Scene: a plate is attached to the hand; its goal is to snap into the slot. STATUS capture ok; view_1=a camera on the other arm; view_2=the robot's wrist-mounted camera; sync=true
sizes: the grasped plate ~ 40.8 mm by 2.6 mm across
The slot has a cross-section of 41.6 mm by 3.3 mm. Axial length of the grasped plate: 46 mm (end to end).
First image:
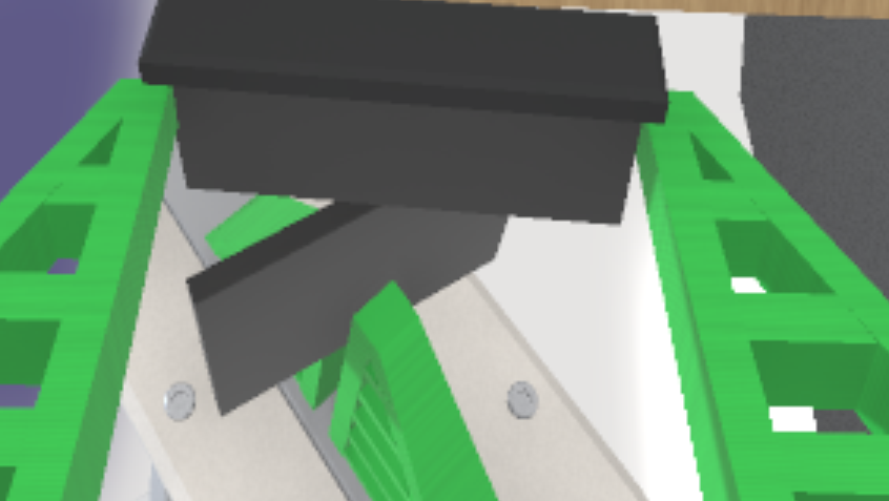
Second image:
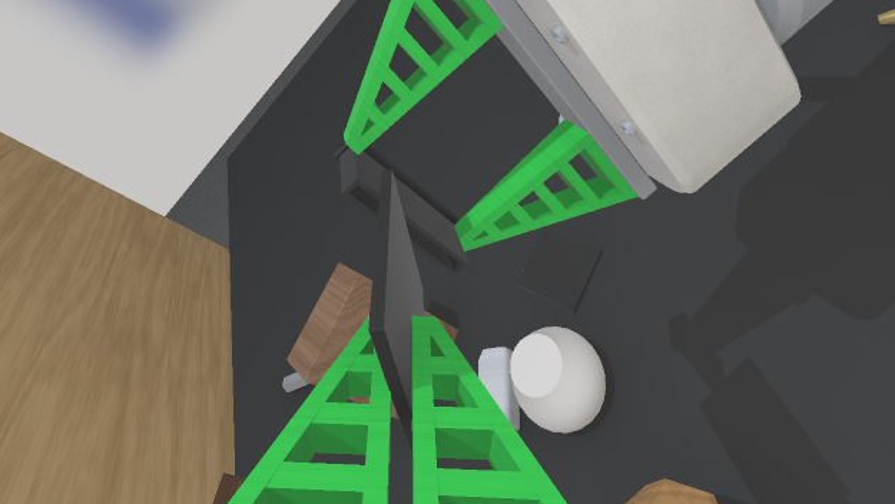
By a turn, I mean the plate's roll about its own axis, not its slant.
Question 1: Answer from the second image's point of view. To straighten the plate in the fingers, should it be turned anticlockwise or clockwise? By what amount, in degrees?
12° clockwise
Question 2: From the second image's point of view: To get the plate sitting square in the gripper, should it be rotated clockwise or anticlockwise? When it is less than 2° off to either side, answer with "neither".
Clockwise
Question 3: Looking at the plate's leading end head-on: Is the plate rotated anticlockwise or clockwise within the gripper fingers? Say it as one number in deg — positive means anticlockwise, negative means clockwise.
-12
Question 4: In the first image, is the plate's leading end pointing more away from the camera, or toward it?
Toward
